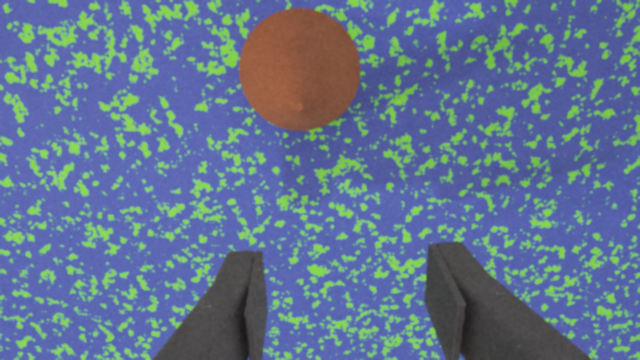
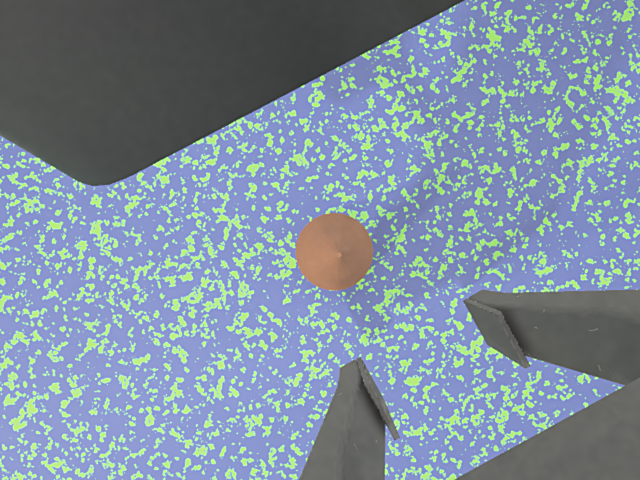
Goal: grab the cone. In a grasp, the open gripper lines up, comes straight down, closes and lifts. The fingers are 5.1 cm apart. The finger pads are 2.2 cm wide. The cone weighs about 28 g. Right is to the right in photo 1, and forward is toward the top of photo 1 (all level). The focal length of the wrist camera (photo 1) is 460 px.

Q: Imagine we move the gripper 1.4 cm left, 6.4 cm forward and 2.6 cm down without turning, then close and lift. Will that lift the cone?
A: Yes

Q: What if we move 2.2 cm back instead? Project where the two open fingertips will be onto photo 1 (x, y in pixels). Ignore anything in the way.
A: (268, 335) and (419, 328)

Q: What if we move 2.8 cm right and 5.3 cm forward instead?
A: (360, 114) and (545, 108)

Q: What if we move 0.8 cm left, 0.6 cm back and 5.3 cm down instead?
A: (257, 219) and (376, 215)

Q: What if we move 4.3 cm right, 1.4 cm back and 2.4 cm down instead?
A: (385, 271) and (518, 265)

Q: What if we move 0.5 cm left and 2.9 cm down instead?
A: (257, 234) and (393, 229)

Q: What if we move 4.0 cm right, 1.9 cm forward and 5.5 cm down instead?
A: (371, 161) and (493, 156)

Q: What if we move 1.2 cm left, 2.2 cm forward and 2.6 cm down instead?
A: (234, 183) and (380, 177)

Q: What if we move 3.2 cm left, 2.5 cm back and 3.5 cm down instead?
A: (196, 283) and (321, 277)
